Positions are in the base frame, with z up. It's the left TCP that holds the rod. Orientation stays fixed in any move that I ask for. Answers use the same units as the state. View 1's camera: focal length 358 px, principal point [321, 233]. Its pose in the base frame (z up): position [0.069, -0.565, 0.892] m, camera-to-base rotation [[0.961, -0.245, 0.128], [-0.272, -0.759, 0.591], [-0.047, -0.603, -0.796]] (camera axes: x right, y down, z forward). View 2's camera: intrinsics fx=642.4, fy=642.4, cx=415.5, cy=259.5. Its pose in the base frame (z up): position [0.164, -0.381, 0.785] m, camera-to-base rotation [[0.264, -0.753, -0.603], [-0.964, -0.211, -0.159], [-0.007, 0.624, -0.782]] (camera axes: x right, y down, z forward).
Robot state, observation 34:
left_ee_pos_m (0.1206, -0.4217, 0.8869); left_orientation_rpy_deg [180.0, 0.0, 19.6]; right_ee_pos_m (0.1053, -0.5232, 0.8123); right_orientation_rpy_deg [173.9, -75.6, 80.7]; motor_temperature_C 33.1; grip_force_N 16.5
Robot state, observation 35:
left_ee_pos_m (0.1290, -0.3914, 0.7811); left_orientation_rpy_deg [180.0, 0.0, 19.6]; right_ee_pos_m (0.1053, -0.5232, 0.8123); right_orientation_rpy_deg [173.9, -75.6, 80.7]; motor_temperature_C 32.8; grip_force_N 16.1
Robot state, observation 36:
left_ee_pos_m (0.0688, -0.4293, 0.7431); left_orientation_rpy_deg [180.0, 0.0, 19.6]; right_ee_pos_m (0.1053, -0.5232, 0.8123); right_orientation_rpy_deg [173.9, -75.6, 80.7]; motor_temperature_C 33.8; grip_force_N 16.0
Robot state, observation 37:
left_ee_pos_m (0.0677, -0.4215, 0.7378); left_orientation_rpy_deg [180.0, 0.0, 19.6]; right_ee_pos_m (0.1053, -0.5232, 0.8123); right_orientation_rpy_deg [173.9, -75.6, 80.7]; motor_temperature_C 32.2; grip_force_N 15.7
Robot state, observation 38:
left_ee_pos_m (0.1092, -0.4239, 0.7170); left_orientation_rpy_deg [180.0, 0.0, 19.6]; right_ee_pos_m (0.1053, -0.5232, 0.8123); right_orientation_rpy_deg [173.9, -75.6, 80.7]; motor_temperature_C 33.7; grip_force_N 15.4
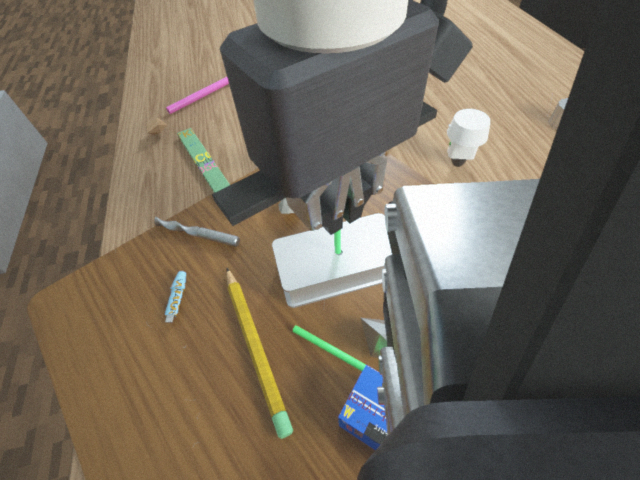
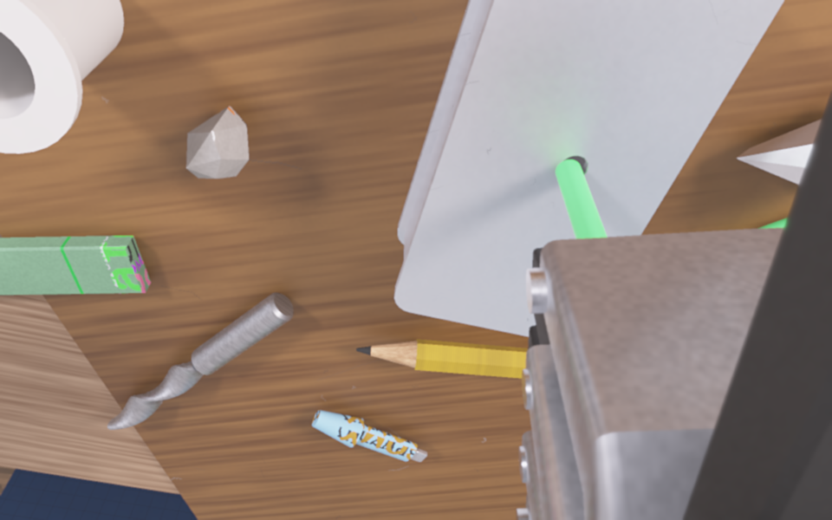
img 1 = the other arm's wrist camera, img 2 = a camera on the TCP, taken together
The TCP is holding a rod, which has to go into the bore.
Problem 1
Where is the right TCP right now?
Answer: (0.1053, -0.5232, 0.8123)
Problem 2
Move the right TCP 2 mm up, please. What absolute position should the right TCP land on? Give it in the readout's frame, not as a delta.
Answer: (0.1053, -0.5232, 0.8143)
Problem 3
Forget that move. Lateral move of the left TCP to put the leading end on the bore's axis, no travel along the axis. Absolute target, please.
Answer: (0.1099, -0.4248, 0.7170)
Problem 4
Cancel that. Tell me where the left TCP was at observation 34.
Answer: (0.1206, -0.4217, 0.8869)
